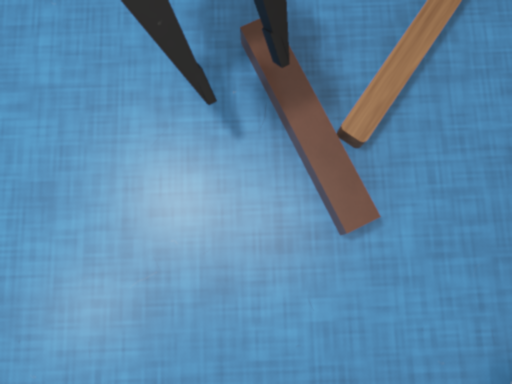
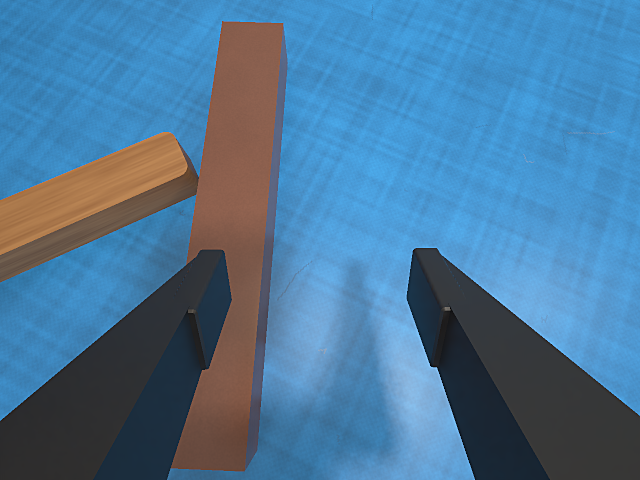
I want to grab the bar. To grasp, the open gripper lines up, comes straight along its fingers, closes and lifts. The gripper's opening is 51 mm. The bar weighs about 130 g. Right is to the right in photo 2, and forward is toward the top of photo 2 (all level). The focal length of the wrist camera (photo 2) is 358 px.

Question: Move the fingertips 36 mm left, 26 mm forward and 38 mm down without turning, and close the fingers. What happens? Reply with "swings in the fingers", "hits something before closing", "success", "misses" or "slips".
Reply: success

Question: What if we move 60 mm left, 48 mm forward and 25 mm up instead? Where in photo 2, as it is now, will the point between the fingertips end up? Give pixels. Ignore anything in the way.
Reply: [82, 70]

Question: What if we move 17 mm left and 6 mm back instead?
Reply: [256, 297]
